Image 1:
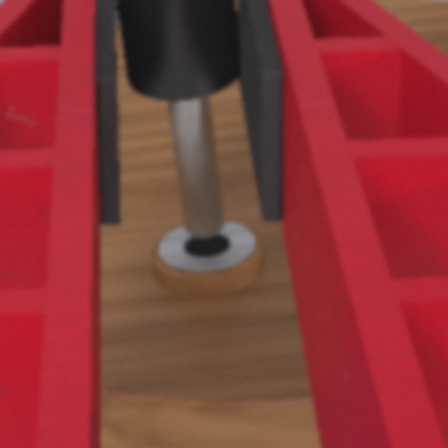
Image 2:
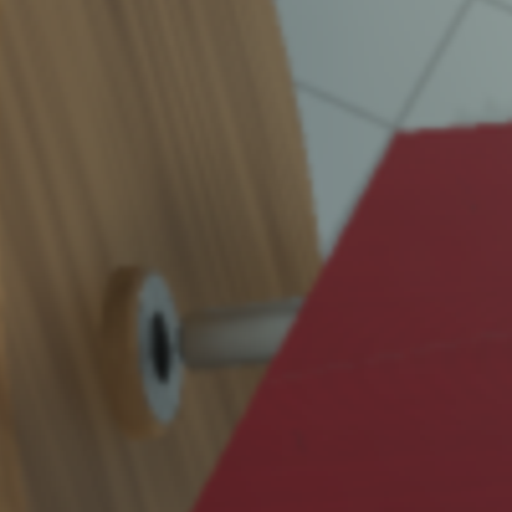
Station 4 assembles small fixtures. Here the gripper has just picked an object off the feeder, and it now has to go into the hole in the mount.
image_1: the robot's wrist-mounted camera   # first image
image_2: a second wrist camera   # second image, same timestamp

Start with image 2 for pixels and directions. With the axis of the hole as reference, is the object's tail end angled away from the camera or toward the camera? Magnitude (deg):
5 deg toward
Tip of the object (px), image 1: (205, 230)
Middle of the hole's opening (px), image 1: (206, 245)
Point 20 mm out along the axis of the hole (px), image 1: (185, 59)
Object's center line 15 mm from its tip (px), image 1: (188, 98)
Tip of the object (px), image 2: (183, 342)
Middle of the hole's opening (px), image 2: (160, 347)
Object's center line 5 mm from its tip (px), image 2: (255, 334)
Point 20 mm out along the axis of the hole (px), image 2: (452, 301)
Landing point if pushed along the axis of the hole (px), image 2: (160, 345)
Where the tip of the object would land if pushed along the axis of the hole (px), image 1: (206, 244)
